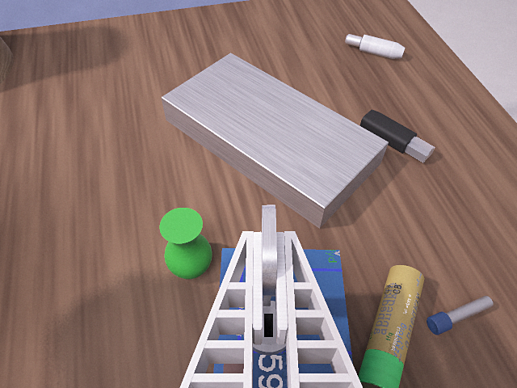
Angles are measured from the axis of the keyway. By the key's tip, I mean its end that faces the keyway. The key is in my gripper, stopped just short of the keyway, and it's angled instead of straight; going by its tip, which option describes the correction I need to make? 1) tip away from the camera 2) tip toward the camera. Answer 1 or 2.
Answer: 2
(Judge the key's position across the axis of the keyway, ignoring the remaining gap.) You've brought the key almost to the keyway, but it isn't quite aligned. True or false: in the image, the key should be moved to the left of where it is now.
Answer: False
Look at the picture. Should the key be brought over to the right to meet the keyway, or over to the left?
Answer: right
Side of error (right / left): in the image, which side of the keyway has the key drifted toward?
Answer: Left
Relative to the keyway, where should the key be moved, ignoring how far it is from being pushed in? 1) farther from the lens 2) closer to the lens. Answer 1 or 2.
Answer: 2
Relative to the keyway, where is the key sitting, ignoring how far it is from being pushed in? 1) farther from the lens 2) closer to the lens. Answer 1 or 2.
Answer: 1
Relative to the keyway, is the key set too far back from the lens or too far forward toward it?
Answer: Too far back from the lens, 7.0 mm.
